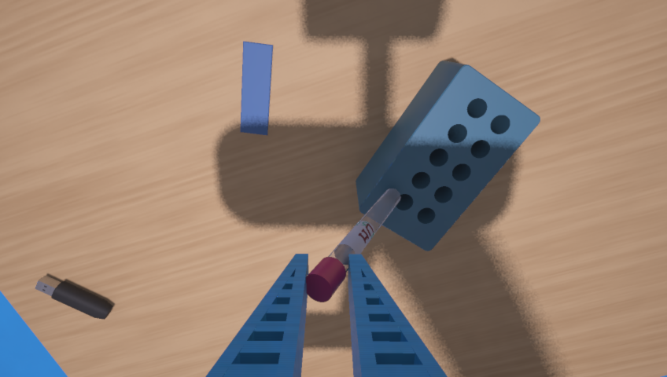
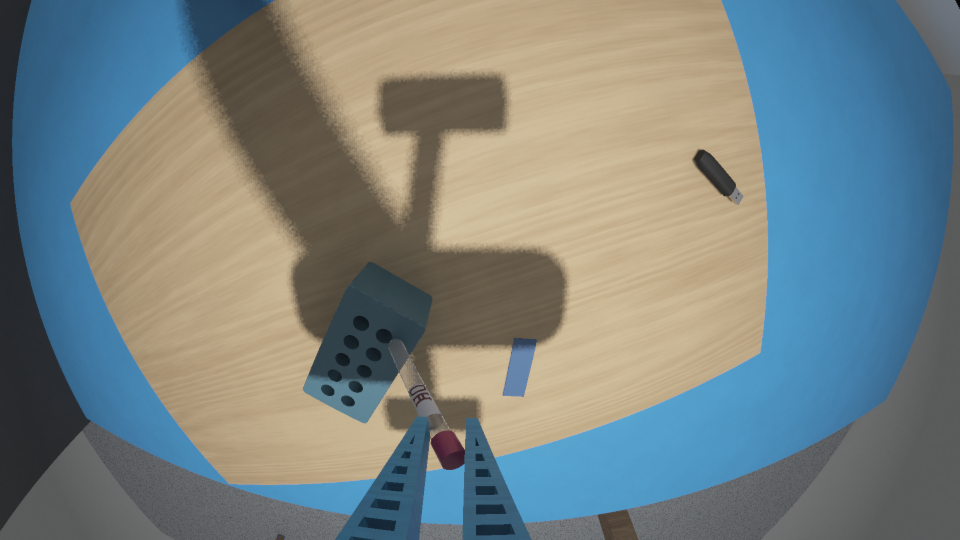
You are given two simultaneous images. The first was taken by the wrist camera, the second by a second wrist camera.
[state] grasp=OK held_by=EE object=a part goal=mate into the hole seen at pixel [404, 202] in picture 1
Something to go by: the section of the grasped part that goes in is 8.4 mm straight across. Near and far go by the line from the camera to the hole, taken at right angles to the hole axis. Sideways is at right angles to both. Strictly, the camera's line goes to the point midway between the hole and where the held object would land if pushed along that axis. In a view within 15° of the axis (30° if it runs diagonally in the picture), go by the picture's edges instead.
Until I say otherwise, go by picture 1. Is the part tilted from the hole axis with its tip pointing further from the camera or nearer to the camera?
further

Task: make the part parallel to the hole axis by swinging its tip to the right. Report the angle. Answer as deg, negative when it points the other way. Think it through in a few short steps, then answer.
Tip at (393, 195)
50 mm back along its center line: (357, 239)
If it were straight, that would be at (411, 246)
The difference has a component of 48.0 px to the left
At about 2.6 px/mm, that's 48.0 / 2.6 = 18.5 mm
Its rear end leans asin(18.5 / 50) = 22° that way, so its tip points to the right
Final answer: -22

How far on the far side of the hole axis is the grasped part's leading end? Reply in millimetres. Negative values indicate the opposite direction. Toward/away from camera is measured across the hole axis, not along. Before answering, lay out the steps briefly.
Picture 1: tip at (393, 195), hole at (404, 202)
Picture 2: tip at (395, 345), hole at (383, 336)
Let g be the gap along the axis, d the offset away from picture 1's camera, and s the offset to the right in picture 1
s ≈ -4.0 mm
In picture 1 it looks -5.2 mm out along the axis: 0.44 g + 0.9 d + 0.02 s = -5.2
In picture 2 it looks 1.9 mm out along the axis: 0.55 g - 0.54 d + 0.64 s = 1.9
Solving: g = 1.7 mm, d = -6.5 mm
Final answer: -6.5
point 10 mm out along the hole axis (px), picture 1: (407, 210)
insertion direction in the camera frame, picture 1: [0.01, -0.36, 0.93]
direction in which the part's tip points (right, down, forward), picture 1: [0.41, -0.31, 0.85]
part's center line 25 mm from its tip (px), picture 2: (407, 370)
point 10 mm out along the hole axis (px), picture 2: (379, 345)
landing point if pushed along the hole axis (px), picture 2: (395, 343)
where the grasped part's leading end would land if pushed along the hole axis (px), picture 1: (392, 194)

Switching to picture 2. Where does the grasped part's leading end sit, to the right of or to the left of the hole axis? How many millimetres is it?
7.5 mm right
